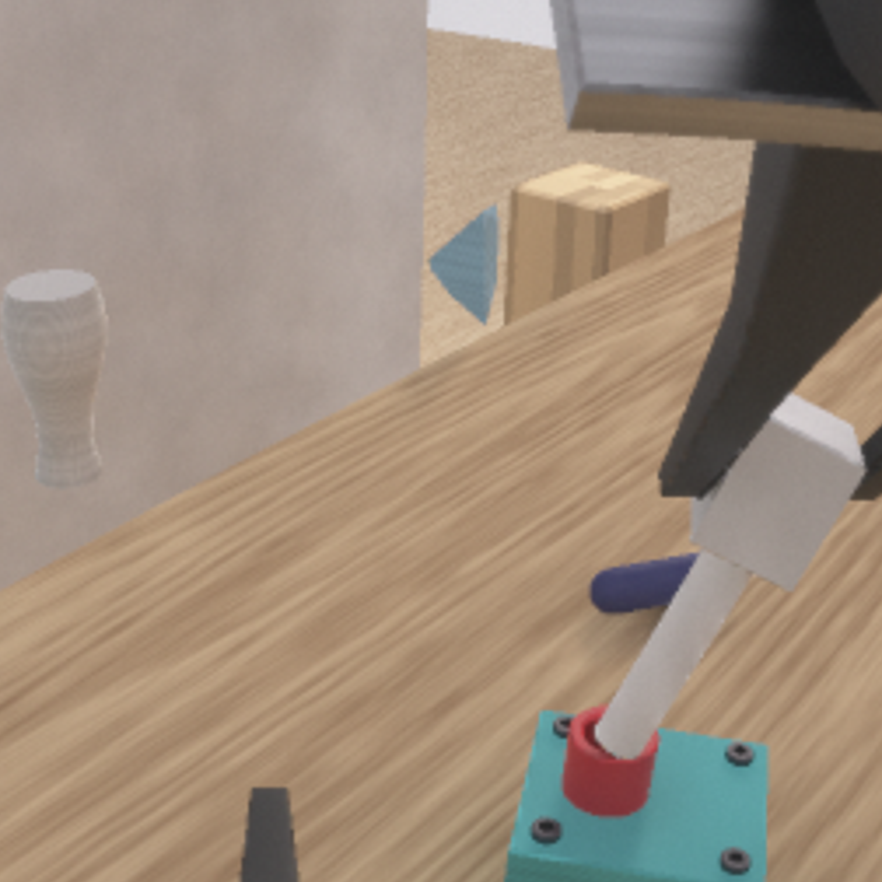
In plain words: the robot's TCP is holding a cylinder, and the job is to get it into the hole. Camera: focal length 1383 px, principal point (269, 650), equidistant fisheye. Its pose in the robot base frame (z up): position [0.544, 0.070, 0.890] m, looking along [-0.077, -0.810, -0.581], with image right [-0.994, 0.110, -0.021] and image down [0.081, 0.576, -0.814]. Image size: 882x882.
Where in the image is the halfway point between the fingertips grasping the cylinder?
(767, 488)

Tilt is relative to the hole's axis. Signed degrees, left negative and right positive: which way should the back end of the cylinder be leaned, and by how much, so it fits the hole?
-20°

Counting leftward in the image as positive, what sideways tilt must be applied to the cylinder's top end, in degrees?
20°

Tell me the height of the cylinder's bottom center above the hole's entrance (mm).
1.4

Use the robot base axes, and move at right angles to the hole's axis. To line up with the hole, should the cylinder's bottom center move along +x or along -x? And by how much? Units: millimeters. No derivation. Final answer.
1.4 mm -x

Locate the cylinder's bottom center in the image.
(615, 743)

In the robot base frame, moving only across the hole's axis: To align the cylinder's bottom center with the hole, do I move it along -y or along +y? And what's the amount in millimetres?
4.6 mm -y

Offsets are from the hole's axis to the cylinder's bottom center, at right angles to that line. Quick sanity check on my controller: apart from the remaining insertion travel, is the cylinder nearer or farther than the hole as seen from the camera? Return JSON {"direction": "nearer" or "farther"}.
{"direction": "nearer"}

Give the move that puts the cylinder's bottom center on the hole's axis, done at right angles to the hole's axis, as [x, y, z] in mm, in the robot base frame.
[-1.4, -4.6, 0.0]

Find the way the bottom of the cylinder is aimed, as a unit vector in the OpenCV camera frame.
[-0.33, 0.76, 0.56]

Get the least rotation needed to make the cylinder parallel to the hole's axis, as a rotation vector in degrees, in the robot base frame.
[3, 20, 0]

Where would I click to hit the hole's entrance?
(614, 732)

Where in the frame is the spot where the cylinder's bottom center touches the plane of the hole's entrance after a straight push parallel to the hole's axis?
(614, 750)

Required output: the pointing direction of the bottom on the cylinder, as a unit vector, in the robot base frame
[0.35, -0.05, -0.94]
